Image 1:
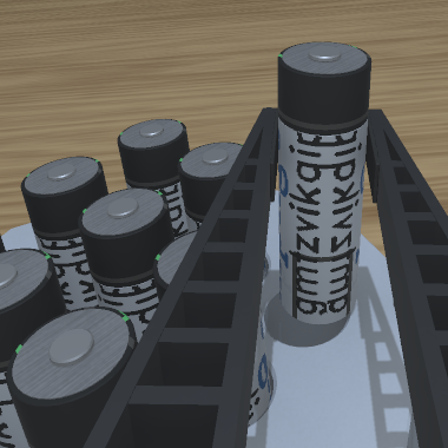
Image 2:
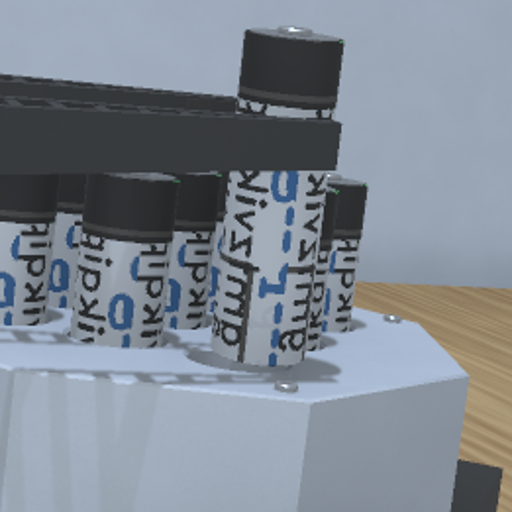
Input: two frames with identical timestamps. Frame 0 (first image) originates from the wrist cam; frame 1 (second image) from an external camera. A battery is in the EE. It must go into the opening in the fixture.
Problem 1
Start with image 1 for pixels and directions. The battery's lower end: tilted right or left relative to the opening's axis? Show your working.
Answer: Lower end at [318, 294]
50 mm back along its center line: [322, 135]
If it were straight, that would be at [306, 131]
The difference has a component of 15.6 px right
At about 4.18 px/mm, that's 15.6 / 4.18 = 3.7 mm
Its top leans asin(3.7 / 50) = 4° that way, so its lower end points left
So: Left

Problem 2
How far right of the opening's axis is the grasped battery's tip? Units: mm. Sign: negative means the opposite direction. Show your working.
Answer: Lower end at [318, 294], opening at [305, 310]
Gap along the axis ≈ 2.5 mm
Pushed straight in, it lands at [318, 301]
Its miss has a component of 13.5 px right
Scale that way ≈ 3.67 px/mm
Offset = 13.5 / 3.67 = 3.7 mm
So: 3.7

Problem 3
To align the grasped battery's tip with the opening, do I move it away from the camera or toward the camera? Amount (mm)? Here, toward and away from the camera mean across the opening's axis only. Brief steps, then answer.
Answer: Image 1: lower end at [318, 294], opening at [305, 310]
Image 2: lower end at [257, 352], opening at [237, 359]
Let g be the gap along the axis, d the offset away from image 1's camera, and s the offset to the right in image 1
s ≈ 3.7 mm
In image 1 it looks 3.7 mm out along the axis: 0.72 g + 0.69 d - 0.01 s = 3.7
In image 2 it looks 4.2 mm across the axis (right is positive): 0.9 d + 0.43 s = 4.2
Solving: g = 2.4 mm, d = 2.9 mm
So: Toward, 2.9 mm

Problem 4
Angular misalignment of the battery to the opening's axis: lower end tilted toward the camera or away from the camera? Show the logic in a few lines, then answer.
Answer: Lower end at [318, 294]
50 mm back along its center line: [322, 135]
If it were straight, that would be at [306, 131]
The difference has a component of 4.1 px toward the camera
At about 1.91 px/mm, that's 4.1 / 1.91 = 2.1 mm
Its top leans asin(2.1 / 50) = 2° that way, so its lower end points away from the camera
So: Away
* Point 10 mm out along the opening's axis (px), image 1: [303, 281]
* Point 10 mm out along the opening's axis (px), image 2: [243, 315]
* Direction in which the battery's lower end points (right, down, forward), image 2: [-0.10, 0.97, 0.22]
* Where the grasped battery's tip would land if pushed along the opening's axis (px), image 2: [256, 363]

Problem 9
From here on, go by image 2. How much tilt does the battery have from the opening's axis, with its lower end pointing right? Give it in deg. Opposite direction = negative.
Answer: 0

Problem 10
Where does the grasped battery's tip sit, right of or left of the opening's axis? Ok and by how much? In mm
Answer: Right, 4.2 mm

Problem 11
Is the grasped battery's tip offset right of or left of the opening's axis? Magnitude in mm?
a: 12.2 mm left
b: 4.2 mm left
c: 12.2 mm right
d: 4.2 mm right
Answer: d
